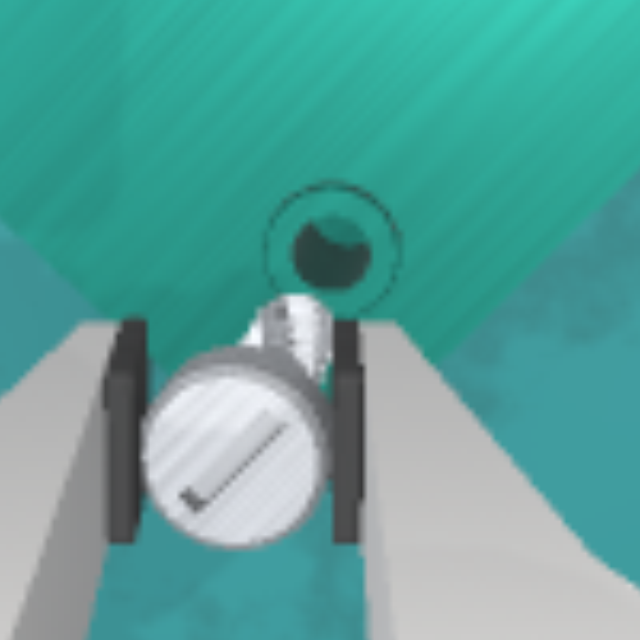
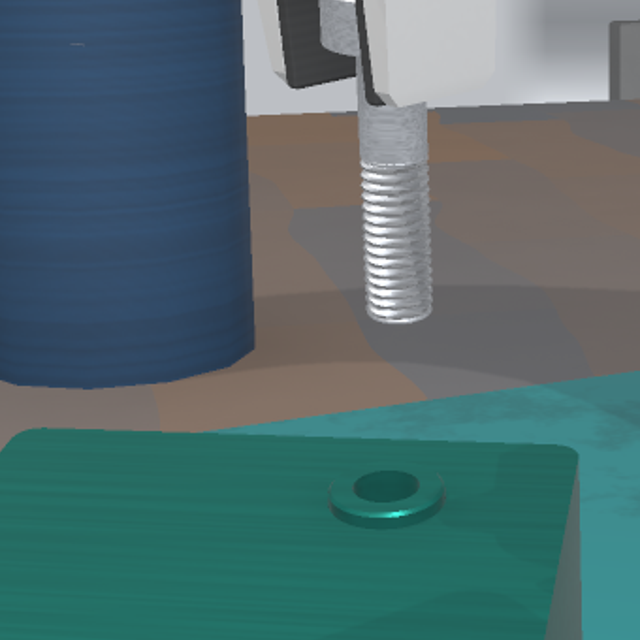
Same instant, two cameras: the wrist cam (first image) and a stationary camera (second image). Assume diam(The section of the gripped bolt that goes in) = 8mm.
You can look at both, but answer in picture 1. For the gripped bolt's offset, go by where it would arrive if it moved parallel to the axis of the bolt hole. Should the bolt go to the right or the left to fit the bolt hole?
It should go to the right.
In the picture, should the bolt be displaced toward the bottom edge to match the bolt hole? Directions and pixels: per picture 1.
No
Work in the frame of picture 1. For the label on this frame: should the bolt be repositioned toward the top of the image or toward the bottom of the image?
Top
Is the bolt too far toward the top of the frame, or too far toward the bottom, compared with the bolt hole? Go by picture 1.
Too far toward the bottom
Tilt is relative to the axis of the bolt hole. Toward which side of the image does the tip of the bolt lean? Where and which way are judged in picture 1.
Right
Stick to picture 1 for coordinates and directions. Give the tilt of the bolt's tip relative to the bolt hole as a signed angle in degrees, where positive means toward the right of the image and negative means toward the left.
+2°
